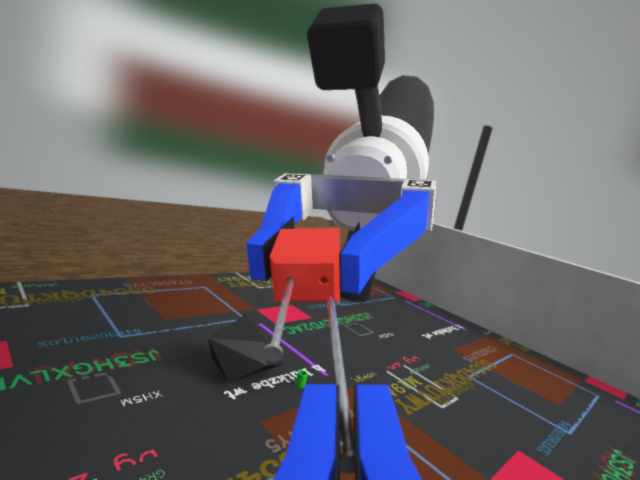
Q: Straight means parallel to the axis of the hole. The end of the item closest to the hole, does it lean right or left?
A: It leans left.
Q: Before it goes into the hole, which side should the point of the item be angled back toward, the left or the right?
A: It should be angled back toward the right.
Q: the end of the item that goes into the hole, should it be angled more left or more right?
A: right
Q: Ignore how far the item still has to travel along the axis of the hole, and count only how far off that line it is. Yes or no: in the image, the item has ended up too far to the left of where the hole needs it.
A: No
